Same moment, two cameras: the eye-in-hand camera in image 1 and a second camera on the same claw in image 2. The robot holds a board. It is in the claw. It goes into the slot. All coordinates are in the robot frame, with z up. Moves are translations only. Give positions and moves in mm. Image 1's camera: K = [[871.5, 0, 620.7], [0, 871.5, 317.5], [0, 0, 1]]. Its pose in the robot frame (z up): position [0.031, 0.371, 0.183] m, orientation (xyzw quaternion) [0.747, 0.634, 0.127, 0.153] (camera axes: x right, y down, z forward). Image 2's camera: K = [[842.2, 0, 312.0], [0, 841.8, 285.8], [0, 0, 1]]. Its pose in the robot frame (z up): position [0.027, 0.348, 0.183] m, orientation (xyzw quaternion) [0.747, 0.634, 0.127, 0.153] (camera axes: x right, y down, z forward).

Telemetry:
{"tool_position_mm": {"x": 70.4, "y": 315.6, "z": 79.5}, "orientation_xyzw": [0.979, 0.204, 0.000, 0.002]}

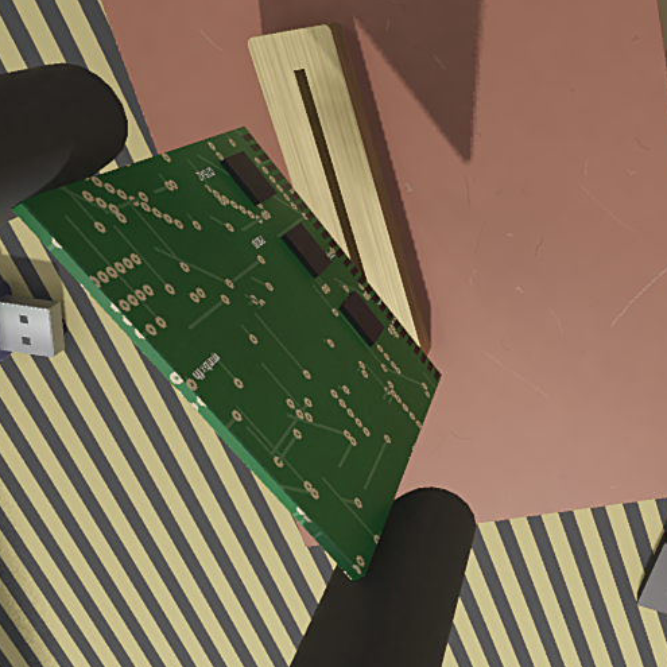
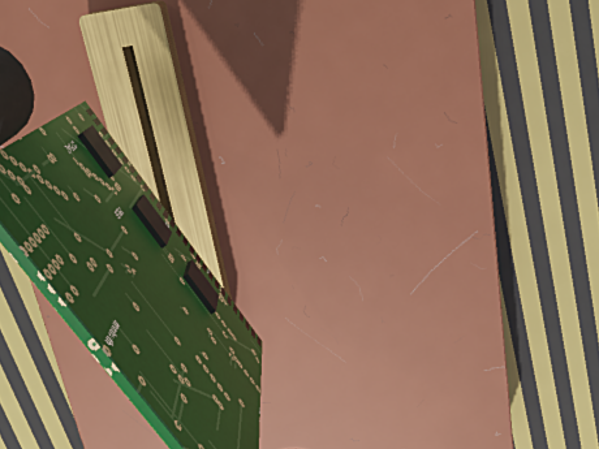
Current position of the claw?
{"x": 70.4, "y": 315.6, "z": 79.5}

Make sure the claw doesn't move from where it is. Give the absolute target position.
{"x": 70.4, "y": 315.6, "z": 79.5}

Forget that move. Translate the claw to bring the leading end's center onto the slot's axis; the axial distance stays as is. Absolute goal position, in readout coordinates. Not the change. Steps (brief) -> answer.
Now at {"x": 70.4, "y": 315.6, "z": 79.5}
Move by {"x": -4.1, "y": -4.6, "z": 0.0}
x: 70.4 - 4.1 = 66.3
y: 315.6 - 4.6 = 311.0
z: 79.5 + 0.0 = 79.5
Answer: {"x": 66.3, "y": 311.0, "z": 79.5}
